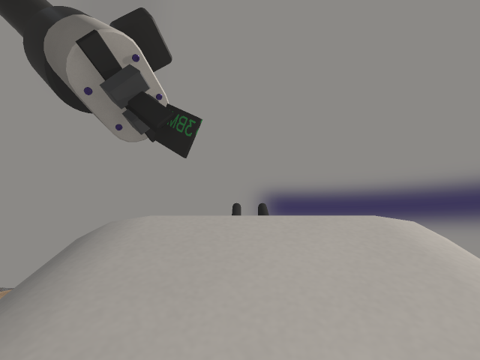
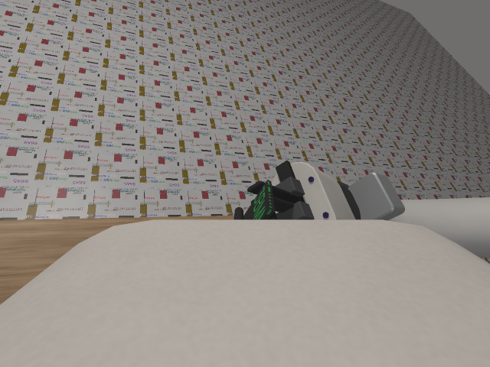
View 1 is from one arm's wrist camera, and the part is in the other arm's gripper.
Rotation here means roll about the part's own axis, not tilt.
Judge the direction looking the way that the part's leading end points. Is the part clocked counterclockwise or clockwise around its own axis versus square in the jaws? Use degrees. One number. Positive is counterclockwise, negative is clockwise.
-30
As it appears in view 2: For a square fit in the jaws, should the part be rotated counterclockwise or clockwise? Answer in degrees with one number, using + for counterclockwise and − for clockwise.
30
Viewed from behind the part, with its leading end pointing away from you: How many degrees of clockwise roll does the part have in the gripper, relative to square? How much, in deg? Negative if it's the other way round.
30
